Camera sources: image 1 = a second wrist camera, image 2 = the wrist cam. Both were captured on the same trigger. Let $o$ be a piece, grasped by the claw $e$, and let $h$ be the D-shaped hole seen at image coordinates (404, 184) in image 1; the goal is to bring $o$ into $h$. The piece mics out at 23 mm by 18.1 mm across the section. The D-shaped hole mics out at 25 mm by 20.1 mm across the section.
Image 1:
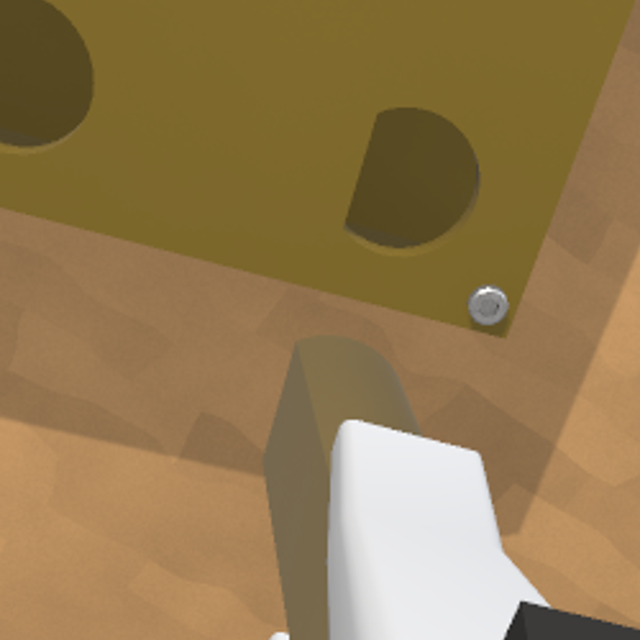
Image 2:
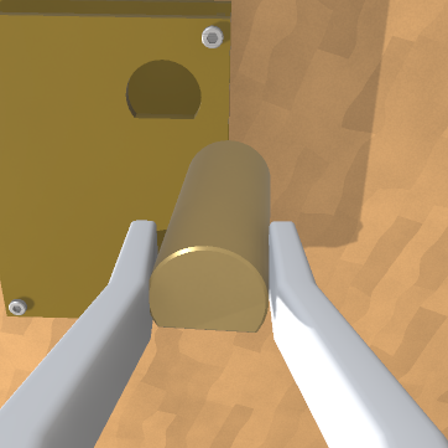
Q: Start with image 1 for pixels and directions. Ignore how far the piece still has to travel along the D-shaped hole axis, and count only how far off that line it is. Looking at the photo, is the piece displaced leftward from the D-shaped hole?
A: Yes
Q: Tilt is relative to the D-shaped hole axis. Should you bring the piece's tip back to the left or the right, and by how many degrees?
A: The right, 6°
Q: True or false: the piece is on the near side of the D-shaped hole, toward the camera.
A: False
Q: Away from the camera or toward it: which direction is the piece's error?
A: Away from the camera.
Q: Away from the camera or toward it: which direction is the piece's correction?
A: Toward the camera.
